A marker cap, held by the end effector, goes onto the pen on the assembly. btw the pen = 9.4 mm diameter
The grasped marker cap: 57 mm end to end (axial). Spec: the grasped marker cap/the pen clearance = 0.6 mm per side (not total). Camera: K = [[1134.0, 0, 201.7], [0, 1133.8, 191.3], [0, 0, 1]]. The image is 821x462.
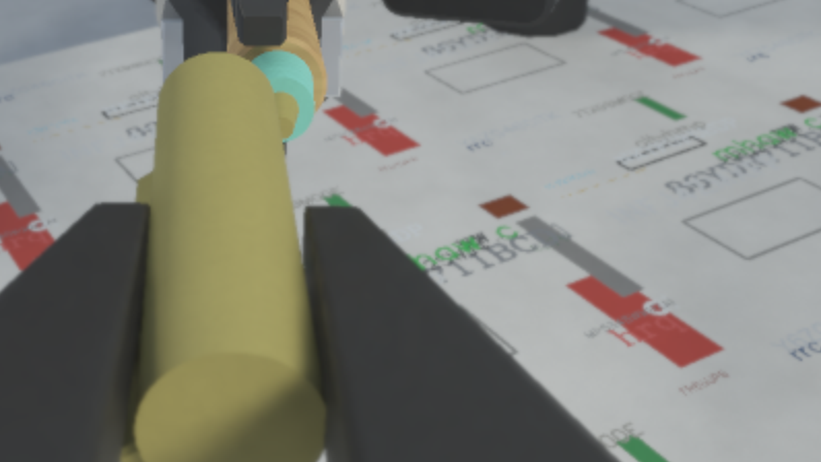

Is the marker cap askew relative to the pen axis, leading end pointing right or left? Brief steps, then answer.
Leading end at (216, 107)
50 mm back along its center line: (229, 368)
If it were straight, that would be at (207, 330)
The difference has a component of 19.4 px right
At about 13.25 px/mm, that's 19.4 / 13.25 = 1.5 mm
Its back end leans asin(1.5 / 50) = 2° that way, so its leading end points left
Answer: Left

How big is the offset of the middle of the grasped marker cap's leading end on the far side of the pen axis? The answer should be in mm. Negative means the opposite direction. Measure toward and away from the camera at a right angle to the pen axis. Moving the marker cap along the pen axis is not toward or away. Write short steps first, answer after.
Leading end at (216, 107), pen at (281, 128)
Gap along the axis ≈ 1.6 mm
Pushed straight on, it lands at (216, 102)
Its miss has a component of 28.5 px toward the camera
Scale that way ≈ 8.06 px/mm
Offset = 28.5 / 8.06 = 3.5 mm
Answer: -3.5

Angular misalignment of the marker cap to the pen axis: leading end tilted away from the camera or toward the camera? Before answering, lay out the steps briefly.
If it were straight, the marker cap would be seen about 19° from end-on
It's seen about 23° from end-on
Its back end leans 23 - 19 = 4° away from the camera, so its leading end points toward the camera
Answer: Toward
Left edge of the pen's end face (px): (269, 128)
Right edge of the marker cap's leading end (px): (275, 104)
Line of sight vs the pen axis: 21°
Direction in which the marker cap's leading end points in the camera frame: [-0.01, -0.46, 0.89]
